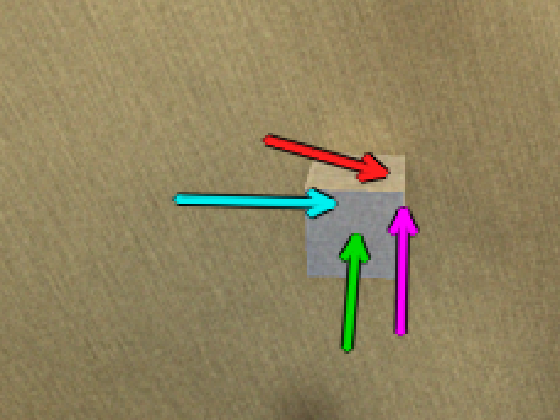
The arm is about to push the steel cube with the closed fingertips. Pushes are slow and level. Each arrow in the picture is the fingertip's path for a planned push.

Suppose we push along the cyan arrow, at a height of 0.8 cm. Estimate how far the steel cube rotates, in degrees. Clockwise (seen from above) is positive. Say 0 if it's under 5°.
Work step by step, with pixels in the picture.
The push goes from (178, 199) to (330, 203).
In the picture, it goes mostly right.
The center of mass is at (357, 214). Projected to the push's height, it's at (359, 205).
The push's line passes through the center of mass.
Pushing right, through the center of mass, slides it with almost no turn.
Answer: 0
